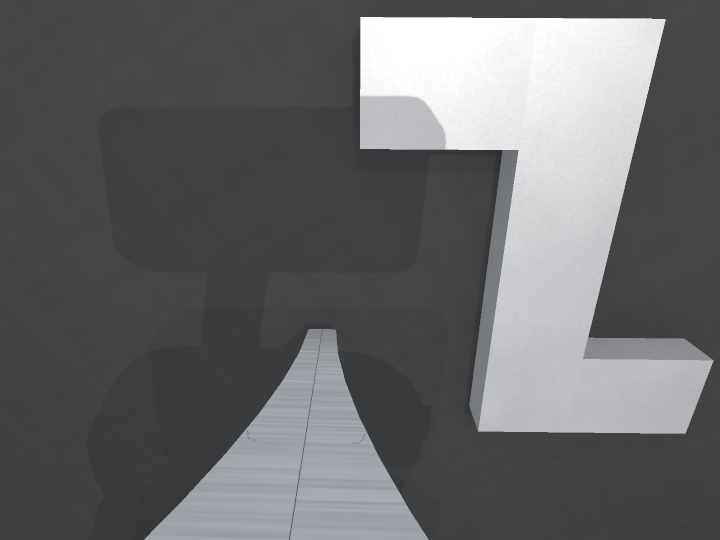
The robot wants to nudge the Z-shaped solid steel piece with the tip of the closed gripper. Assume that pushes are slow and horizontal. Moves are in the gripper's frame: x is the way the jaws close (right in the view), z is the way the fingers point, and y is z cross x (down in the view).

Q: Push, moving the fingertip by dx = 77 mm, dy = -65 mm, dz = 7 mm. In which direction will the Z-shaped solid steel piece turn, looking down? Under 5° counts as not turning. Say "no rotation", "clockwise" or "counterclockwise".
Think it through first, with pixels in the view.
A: The push goes from [322, 335] to [655, 98].
In the view, it goes mostly right.
The center of mass is at [544, 257].
The push's line passes above the center of mass.
Pushing right, above the center of mass, turns it clockwise.
Answer: clockwise

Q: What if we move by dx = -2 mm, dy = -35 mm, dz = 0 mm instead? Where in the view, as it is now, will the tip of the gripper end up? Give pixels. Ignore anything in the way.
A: [313, 223]

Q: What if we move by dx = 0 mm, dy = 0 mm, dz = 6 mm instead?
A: [324, 323]
